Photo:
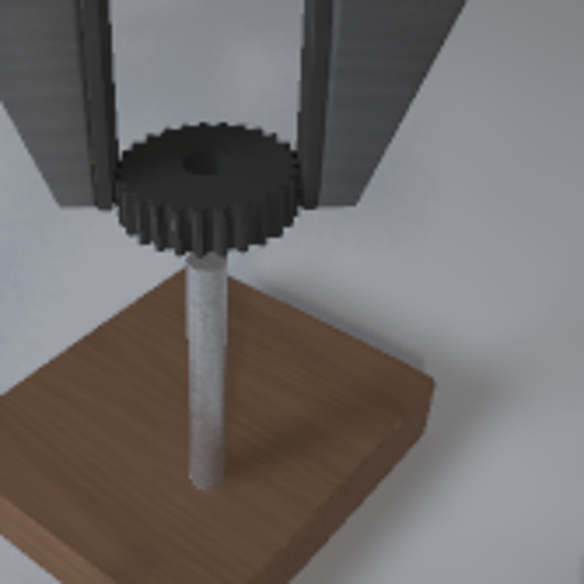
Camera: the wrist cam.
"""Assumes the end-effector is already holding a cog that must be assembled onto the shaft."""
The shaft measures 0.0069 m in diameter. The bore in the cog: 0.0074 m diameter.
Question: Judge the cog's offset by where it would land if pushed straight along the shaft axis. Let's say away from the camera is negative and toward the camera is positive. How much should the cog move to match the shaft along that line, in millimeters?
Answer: -7.7 mm
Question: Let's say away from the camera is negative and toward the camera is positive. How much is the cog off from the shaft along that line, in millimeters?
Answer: +7.7 mm
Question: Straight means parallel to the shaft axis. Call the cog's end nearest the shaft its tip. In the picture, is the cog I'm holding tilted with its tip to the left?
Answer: No
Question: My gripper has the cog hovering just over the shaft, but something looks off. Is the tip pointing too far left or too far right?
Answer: Too far right.
